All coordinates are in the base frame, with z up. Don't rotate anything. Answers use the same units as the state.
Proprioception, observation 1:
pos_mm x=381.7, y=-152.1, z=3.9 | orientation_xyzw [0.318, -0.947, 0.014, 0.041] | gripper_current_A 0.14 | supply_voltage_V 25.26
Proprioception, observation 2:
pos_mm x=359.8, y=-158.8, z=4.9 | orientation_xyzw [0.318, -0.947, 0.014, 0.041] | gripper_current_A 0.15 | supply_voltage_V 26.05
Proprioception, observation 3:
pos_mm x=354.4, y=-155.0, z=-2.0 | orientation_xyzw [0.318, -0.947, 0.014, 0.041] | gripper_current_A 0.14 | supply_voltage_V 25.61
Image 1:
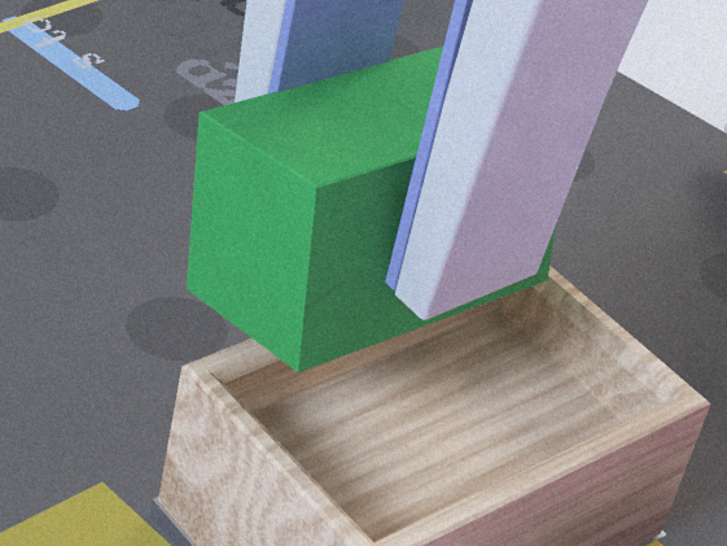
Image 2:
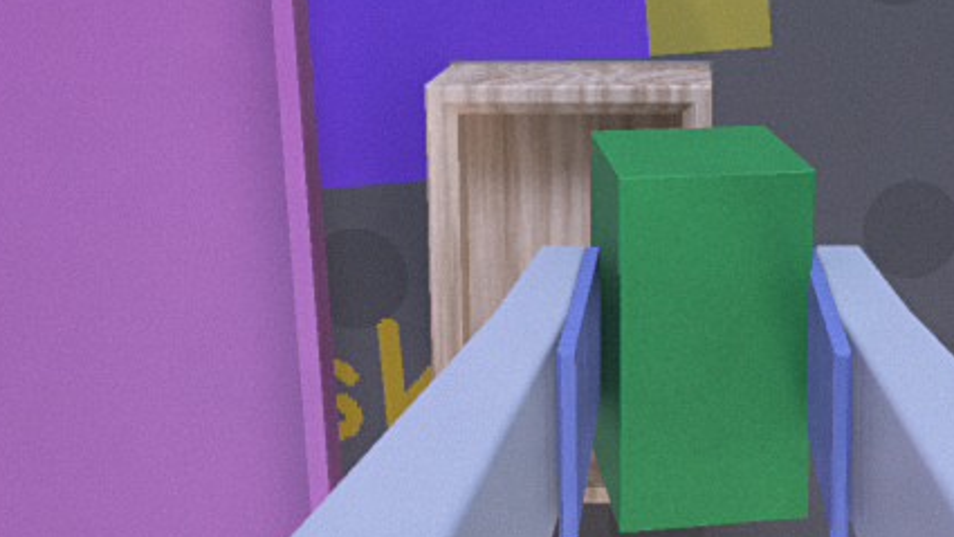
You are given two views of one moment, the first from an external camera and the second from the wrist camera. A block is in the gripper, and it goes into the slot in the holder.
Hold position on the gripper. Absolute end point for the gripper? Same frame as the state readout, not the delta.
x=354.4, y=-155.0, z=-2.0

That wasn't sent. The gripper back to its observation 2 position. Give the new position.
x=359.8, y=-158.8, z=4.9
